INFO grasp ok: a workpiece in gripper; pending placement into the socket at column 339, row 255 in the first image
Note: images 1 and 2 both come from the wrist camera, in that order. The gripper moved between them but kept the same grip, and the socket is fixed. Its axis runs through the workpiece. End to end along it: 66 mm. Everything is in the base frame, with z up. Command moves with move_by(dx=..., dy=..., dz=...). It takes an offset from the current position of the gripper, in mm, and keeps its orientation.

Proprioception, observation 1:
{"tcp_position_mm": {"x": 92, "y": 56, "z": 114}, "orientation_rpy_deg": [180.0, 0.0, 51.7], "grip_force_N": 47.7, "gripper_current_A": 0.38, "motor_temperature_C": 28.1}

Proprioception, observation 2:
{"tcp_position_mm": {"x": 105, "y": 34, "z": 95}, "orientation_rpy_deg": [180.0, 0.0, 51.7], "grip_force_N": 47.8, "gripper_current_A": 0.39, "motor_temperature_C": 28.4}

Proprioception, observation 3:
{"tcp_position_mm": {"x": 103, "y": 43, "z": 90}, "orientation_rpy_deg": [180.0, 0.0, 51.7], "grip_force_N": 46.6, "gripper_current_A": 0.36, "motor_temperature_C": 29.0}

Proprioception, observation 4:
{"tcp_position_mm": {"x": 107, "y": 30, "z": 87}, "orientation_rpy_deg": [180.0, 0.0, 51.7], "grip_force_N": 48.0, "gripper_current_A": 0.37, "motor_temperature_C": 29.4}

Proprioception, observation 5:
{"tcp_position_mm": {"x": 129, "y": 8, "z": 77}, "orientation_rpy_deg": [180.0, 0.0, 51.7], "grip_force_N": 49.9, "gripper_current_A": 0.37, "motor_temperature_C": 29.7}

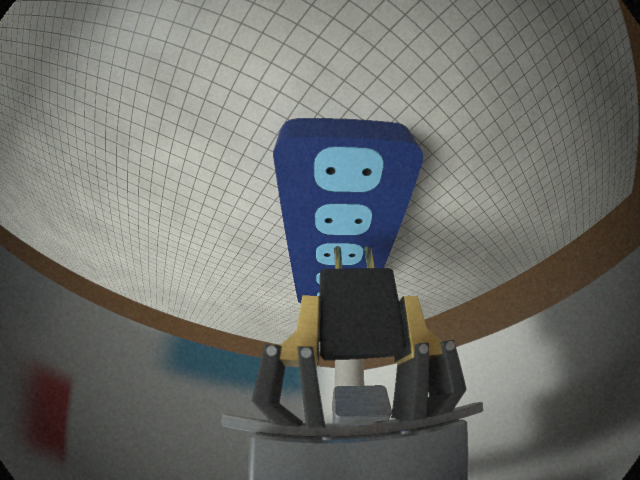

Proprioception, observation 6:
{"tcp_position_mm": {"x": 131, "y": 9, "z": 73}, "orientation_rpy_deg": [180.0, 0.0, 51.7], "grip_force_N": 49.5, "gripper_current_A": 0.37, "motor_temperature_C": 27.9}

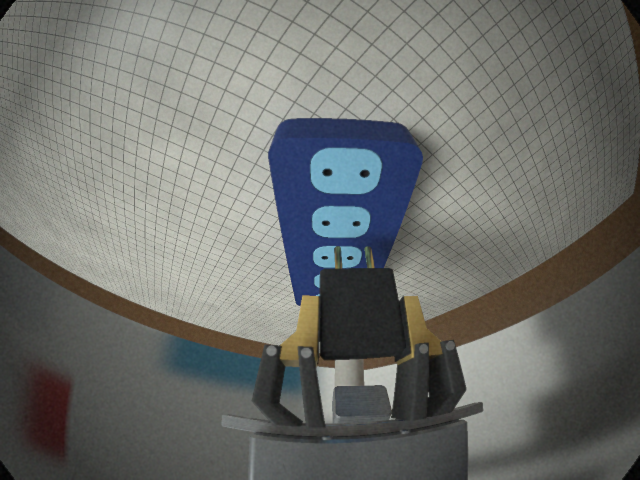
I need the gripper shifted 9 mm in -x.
move_by(dx=-9, dy=0, dz=0)
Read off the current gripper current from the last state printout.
0.37 A
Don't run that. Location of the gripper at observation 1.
{"x": 92, "y": 56, "z": 114}
